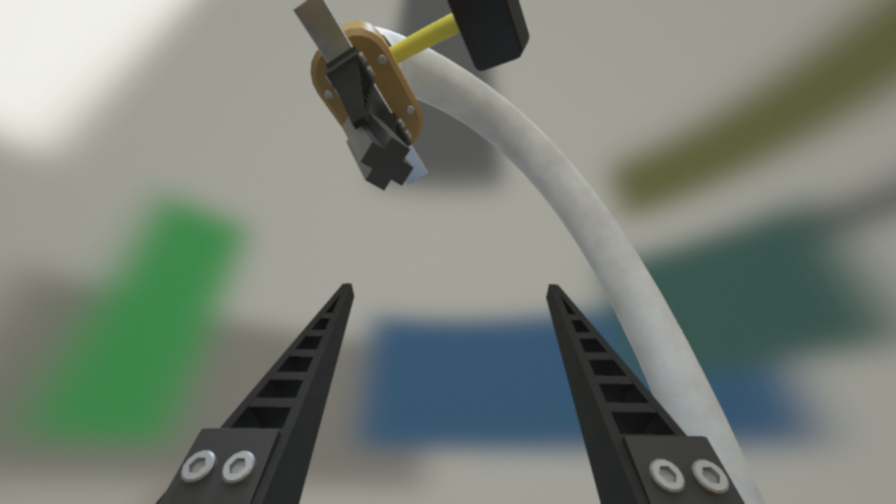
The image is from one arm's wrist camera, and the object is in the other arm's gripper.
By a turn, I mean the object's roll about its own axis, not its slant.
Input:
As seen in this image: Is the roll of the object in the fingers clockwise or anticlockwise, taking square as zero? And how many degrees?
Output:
anticlockwise, 24°
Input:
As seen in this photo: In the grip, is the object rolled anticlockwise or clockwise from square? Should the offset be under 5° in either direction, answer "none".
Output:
anticlockwise
